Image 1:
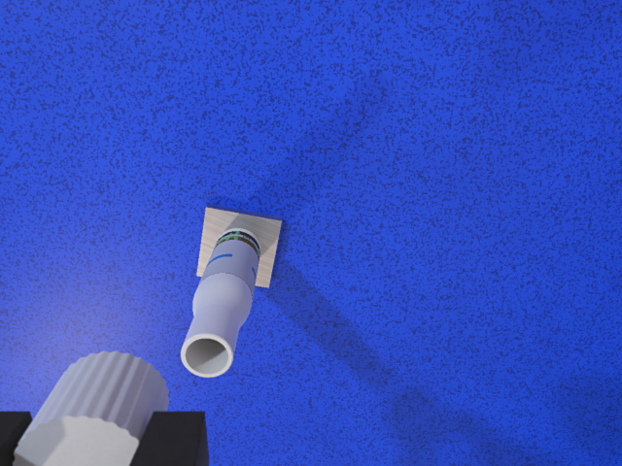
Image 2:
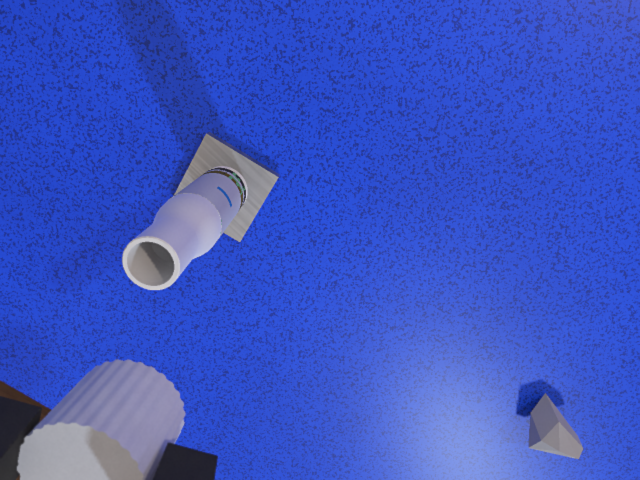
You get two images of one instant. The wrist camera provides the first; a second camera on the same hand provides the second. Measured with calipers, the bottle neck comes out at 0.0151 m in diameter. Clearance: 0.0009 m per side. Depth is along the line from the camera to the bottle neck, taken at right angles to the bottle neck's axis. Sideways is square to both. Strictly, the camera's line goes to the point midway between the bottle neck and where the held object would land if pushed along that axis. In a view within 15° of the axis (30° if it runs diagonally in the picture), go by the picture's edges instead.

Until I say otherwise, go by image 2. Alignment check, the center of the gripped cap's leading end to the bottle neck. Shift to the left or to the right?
left

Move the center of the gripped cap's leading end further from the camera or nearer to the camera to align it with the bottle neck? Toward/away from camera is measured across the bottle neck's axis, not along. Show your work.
Image 2: leading end at [131, 407], bottle neck at [150, 264]
Image 1: leading end at [114, 396], bottle neck at [206, 356]
Let g be the gap along the axis, d the offset away from image 2's camera, and s the offset to the right in image 2
s ≈ 16.2 mm
In image 2 it looks 23.5 mm out along the axis: 0.51 g + 0.85 d - 0.1 s = 23.5
In image 1 it looks 12.0 mm out along the axis: 0.59 g - 0.8 d - 0.01 s = 12.0
Solving: g = 33.5 mm, d = 9.5 mm
=> nearer

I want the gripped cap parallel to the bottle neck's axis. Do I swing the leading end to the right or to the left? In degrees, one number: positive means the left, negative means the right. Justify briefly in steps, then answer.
Leading end at [131, 407]
10 mm back along its center line: [106, 442]
If it were straight, that would be at [109, 443]
The difference has a component of 3.1 px to the left
At about 5.51 px/mm, that's 3.1 / 5.51 = 0.6 mm
Its back end leans asin(0.6 / 10) = 3° that way, so its leading end points to the right
=> 3
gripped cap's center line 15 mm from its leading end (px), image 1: [89, 453]
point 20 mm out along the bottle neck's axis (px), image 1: [192, 404]
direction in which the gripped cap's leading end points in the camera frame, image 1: [-0.10, -0.34, 0.93]
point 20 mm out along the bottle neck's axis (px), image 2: [116, 299]
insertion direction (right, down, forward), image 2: [0.04, -0.33, 0.94]
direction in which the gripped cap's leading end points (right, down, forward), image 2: [0.09, -0.31, 0.95]
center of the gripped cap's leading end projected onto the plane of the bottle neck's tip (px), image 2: [182, 324]
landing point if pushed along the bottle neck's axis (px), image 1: [158, 314]
